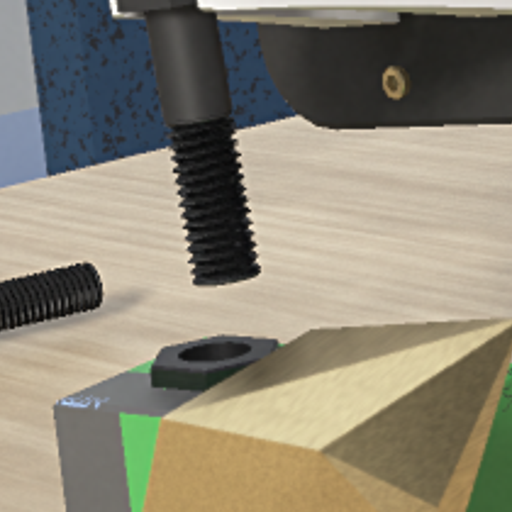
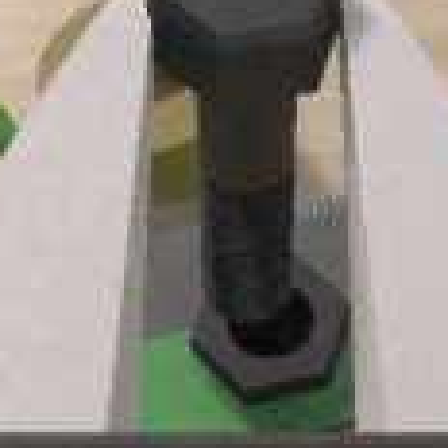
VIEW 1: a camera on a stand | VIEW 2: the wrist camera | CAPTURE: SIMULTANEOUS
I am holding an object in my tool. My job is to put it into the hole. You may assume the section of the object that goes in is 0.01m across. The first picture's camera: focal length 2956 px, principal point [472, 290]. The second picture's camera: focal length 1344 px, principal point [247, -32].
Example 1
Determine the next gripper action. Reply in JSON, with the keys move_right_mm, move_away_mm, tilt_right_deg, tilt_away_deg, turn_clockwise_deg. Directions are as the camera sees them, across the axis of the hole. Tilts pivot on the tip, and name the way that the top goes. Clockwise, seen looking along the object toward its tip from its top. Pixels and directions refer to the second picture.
{"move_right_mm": 2.1, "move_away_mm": 1.9, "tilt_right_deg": -5, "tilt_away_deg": 1, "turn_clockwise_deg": 0}
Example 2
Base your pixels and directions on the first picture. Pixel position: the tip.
[227, 279]
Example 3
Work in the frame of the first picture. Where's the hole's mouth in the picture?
[214, 352]
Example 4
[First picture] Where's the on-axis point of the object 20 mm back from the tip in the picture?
[202, 137]
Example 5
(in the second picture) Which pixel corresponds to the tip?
[246, 285]
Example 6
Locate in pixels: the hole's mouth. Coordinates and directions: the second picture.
[270, 319]
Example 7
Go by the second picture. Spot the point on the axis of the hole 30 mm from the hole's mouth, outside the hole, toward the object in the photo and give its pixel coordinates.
[245, 155]
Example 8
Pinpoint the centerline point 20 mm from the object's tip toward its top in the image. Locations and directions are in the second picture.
[246, 171]
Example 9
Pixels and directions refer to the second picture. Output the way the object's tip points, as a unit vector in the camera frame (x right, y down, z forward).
[0.00, 0.73, 0.68]
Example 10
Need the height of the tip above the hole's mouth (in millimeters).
10.2
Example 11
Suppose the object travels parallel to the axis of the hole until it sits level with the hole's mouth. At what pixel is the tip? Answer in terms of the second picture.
[255, 336]
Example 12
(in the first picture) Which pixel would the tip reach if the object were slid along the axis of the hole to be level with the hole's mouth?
[235, 349]
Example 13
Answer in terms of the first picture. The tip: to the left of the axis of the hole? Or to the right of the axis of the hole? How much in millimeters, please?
2.8 mm right
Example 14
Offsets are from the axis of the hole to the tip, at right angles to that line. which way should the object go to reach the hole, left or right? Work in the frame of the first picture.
left
